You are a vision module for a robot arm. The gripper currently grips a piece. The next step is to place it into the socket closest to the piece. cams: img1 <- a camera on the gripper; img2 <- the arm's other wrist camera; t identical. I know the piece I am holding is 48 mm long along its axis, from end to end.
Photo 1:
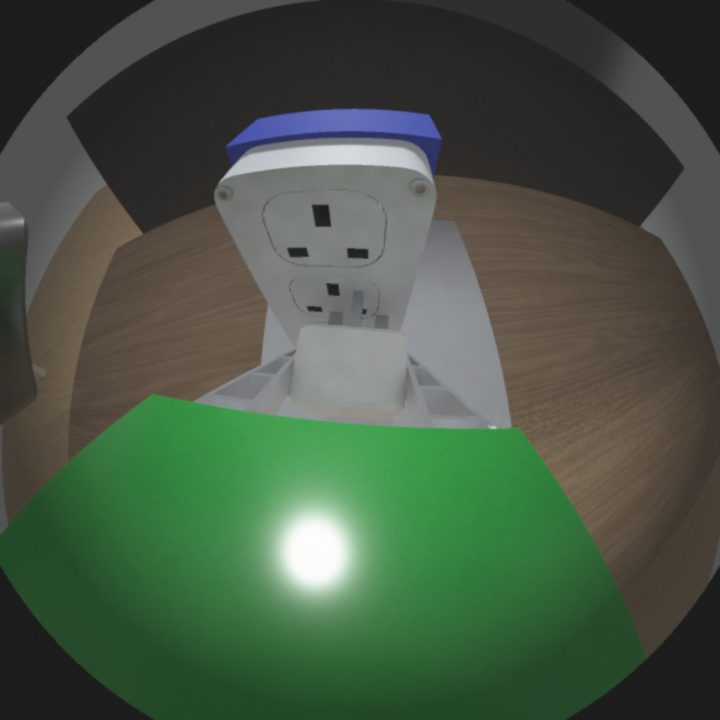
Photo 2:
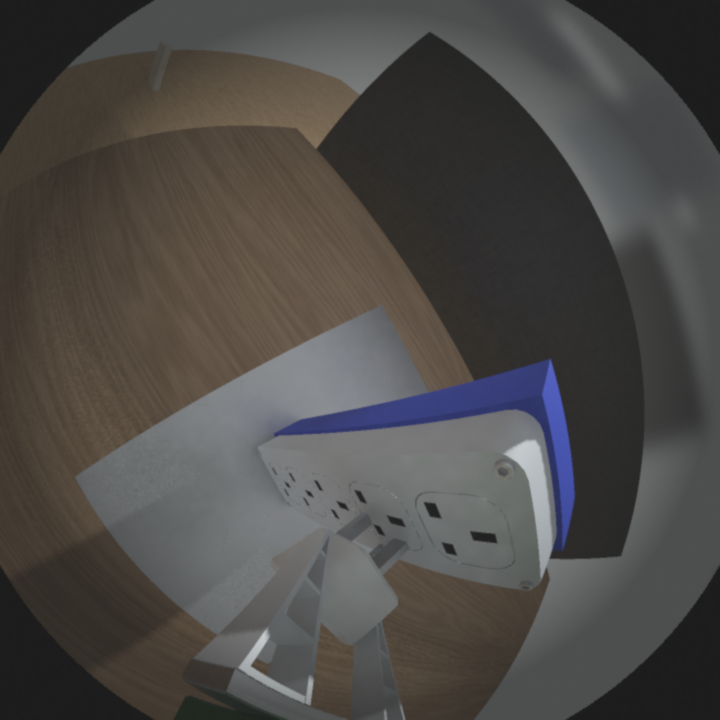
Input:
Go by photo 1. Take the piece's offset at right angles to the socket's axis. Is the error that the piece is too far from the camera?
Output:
No
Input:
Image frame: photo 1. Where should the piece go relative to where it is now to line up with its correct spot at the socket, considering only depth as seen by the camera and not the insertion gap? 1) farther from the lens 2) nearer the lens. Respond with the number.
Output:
1
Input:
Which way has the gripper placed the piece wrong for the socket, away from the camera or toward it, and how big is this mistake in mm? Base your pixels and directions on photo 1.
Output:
Toward the camera, 1.5 mm.
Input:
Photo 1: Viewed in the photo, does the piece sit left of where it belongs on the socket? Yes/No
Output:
No
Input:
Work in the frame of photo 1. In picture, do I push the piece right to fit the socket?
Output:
No
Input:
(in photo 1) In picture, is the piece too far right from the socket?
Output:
Yes
